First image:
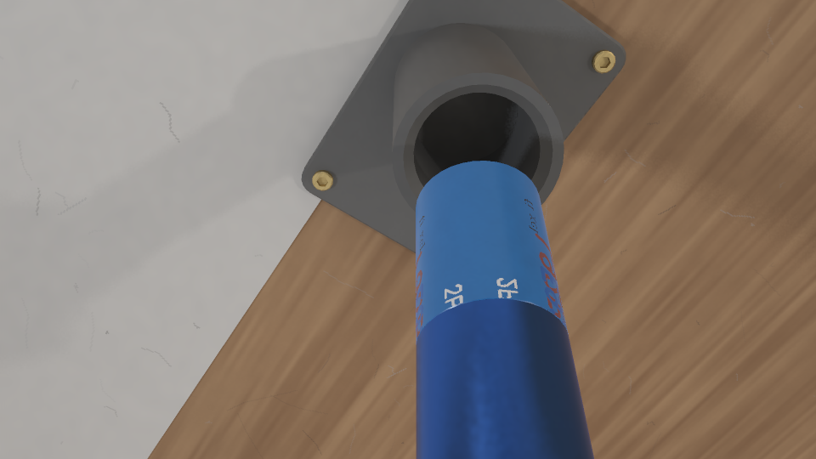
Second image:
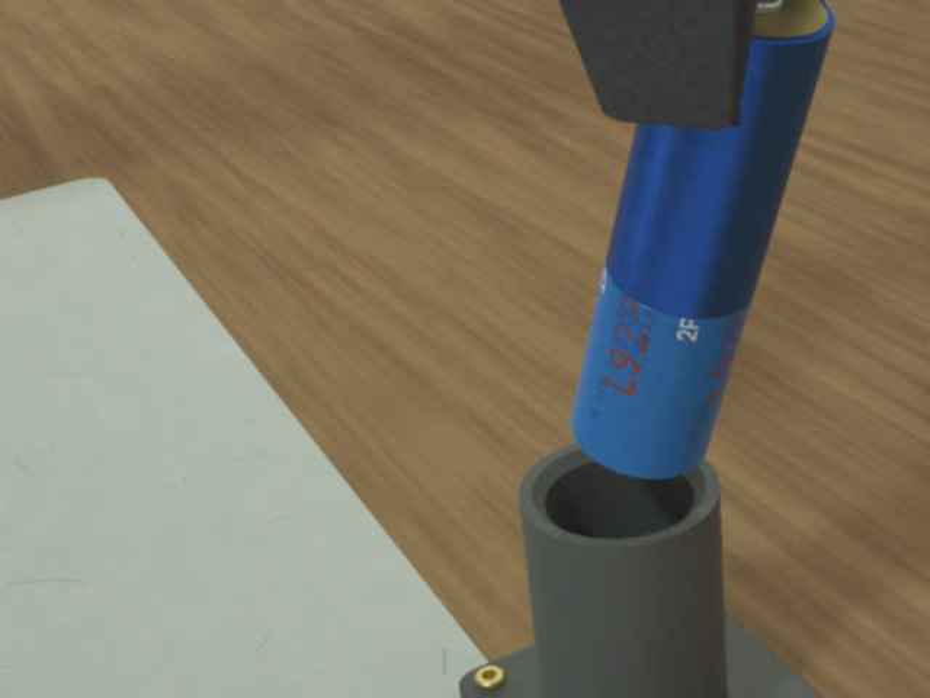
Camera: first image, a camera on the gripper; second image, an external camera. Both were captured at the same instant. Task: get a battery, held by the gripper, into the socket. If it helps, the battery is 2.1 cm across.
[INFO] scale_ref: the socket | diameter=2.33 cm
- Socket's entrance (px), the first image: (477, 158)
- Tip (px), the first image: (477, 208)
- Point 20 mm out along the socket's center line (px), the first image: (491, 204)
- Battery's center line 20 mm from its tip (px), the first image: (486, 298)
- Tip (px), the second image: (638, 433)
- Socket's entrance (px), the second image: (618, 488)
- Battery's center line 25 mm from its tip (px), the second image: (673, 298)
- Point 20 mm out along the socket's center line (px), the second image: (610, 376)
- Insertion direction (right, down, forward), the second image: [0.11, 0.88, 0.47]
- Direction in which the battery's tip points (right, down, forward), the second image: [-0.13, 0.79, 0.60]
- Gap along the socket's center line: 11.6 mm
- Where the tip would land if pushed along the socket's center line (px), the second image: (643, 497)
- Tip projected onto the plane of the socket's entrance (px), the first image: (470, 182)

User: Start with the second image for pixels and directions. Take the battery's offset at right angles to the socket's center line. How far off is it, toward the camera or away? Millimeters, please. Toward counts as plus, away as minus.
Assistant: +3.1 mm

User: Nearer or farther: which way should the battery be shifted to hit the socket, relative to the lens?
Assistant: Farther

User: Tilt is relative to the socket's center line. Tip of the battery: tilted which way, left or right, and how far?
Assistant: 14° to the left

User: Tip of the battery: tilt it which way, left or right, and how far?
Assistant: 14° to the right

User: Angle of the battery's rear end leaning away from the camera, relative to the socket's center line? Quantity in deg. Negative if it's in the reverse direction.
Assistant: -9

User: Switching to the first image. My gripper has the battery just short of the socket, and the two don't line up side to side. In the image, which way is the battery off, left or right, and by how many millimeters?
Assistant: Left, 2.3 mm
